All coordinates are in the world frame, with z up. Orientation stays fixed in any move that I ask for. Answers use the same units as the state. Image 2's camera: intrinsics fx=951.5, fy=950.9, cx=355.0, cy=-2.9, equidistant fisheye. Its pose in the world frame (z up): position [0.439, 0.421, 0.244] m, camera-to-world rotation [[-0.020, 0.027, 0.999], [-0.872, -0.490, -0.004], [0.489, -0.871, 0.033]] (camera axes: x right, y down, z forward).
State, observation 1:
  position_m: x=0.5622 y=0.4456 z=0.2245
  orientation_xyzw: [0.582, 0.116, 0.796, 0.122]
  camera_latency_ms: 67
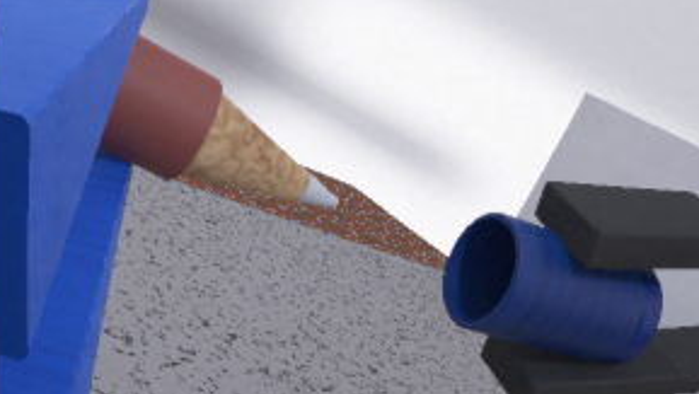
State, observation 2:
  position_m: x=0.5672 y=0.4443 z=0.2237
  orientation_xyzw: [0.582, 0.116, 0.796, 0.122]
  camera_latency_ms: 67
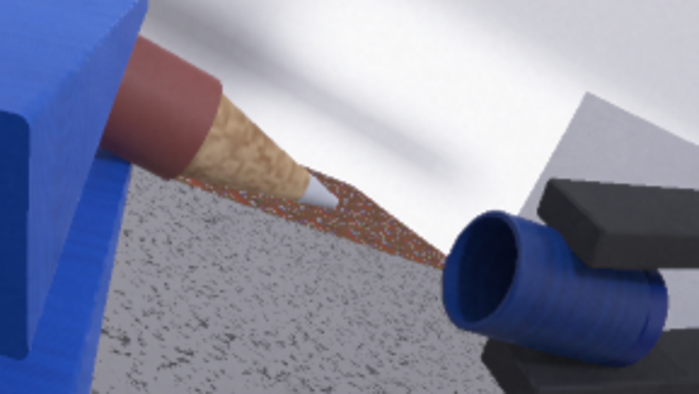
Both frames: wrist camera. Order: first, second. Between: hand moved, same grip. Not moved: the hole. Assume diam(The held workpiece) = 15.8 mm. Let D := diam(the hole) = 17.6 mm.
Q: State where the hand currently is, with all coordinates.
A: x=0.5672 y=0.4443 z=0.2237
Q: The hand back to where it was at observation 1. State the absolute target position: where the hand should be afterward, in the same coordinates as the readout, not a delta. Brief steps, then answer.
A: Now at x=0.5672 y=0.4443 z=0.2237
Move by x=-0.0050 y=0.0013 z=0.0008
x: 0.5672 - 0.0050 = 0.5622
y: 0.4443 + 0.0013 = 0.4456
z: 0.2237 + 0.0008 = 0.2245
=> x=0.5622 y=0.4456 z=0.2245
